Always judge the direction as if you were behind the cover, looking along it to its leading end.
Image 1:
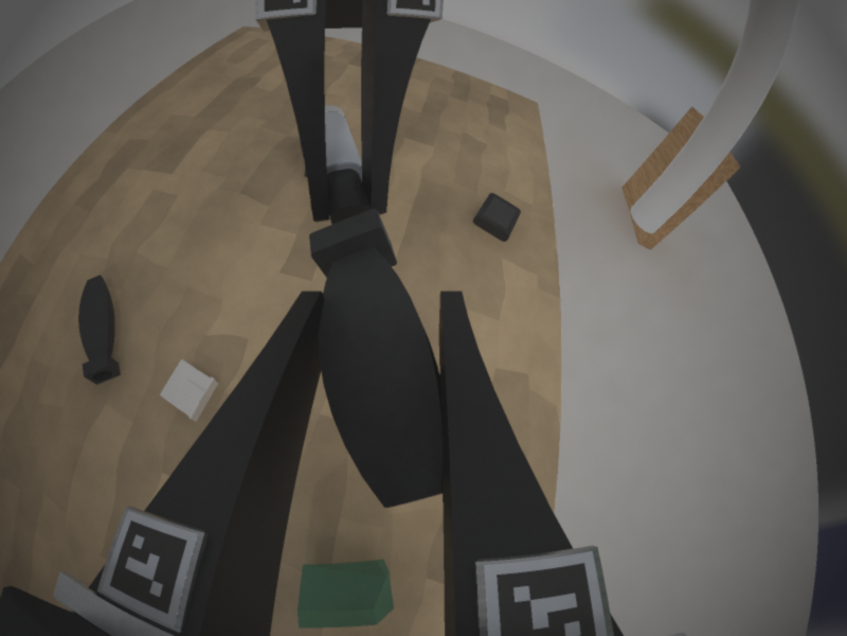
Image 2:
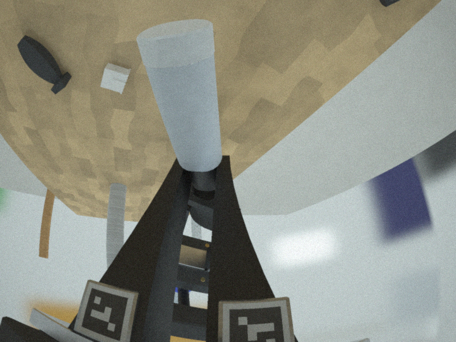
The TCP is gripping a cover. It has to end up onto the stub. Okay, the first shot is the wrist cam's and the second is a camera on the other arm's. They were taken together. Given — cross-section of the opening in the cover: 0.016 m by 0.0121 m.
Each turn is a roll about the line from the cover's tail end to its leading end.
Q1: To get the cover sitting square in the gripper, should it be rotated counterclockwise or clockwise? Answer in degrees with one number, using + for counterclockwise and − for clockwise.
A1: -12
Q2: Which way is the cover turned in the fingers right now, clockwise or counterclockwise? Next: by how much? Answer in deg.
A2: 12 degrees counterclockwise
